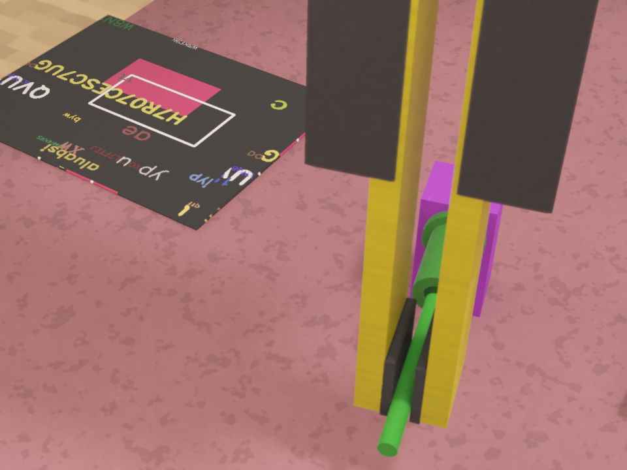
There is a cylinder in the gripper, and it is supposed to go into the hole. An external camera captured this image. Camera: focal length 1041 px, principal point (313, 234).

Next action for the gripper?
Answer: It's lined up and straight, so push it straight in.
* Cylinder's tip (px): (434, 300)
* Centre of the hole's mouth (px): (435, 296)
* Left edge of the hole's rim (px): (424, 292)
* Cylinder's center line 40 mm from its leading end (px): (390, 438)
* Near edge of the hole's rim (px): (438, 287)
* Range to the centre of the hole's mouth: 23.1 cm
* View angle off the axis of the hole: 44 degrees
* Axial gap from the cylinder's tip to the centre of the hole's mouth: 0.12 cm
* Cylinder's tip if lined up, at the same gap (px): (434, 300)
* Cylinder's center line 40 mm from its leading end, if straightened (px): (390, 438)
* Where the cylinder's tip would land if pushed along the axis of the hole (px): (435, 296)
